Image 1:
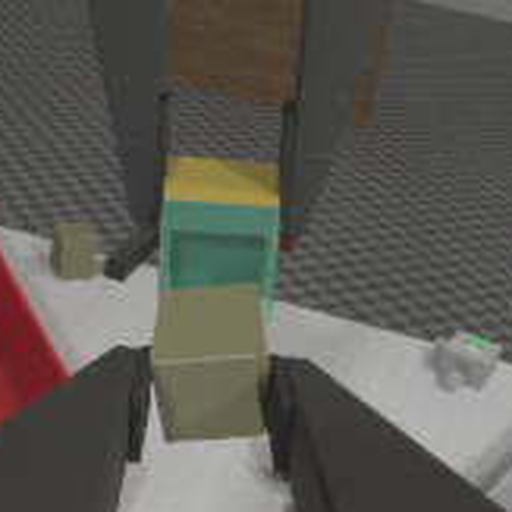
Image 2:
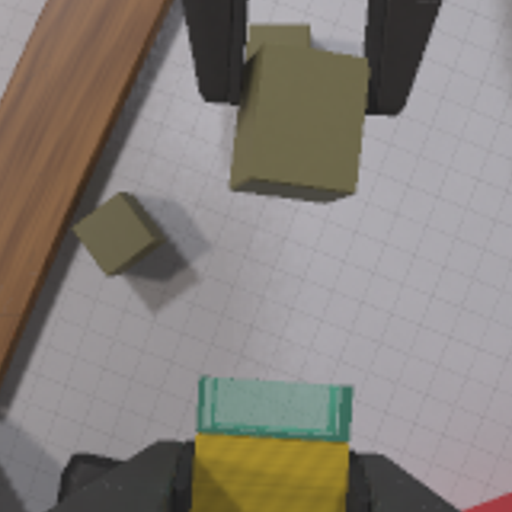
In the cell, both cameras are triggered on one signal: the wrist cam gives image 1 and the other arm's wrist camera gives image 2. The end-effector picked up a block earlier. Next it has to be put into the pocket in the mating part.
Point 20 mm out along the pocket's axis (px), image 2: (282, 262)

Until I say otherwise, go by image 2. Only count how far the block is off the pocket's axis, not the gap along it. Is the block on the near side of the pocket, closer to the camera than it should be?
Yes

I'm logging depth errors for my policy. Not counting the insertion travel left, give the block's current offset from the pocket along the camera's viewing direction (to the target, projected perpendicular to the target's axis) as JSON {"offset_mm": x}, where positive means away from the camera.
{"offset_mm": -10.0}
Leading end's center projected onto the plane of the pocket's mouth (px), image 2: (277, 381)
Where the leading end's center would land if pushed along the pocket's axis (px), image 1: (219, 233)
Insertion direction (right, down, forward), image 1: [0.03, -0.60, 0.80]
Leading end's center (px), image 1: (216, 324)
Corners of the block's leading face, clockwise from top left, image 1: (161, 288), (258, 280), (268, 359), (176, 366)
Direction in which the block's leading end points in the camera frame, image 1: [0.07, -0.55, 0.83]
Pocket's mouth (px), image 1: (216, 273)
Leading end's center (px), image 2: (289, 192)
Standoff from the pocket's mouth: 30.2 mm
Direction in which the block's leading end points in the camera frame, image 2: [-0.11, 0.99, 0.05]
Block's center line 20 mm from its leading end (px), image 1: (208, 393)
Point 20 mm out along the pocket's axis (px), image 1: (214, 333)
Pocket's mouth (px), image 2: (274, 381)

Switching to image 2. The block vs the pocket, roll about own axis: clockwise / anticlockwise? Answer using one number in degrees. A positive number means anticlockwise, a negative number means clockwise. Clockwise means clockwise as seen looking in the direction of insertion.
12

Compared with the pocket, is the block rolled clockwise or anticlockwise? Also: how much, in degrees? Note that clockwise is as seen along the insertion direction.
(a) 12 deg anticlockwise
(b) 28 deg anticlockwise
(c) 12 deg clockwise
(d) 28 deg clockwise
a
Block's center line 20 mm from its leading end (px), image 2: (303, 72)

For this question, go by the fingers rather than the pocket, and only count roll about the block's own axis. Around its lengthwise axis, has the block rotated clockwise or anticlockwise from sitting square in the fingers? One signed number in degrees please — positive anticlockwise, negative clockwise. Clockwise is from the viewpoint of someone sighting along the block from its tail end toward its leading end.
12

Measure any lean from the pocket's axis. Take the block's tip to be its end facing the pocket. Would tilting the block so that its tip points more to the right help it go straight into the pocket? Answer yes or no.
yes

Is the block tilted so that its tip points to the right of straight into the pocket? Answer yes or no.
no

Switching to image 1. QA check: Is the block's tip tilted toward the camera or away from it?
The tip is tilted 3° away from the camera.
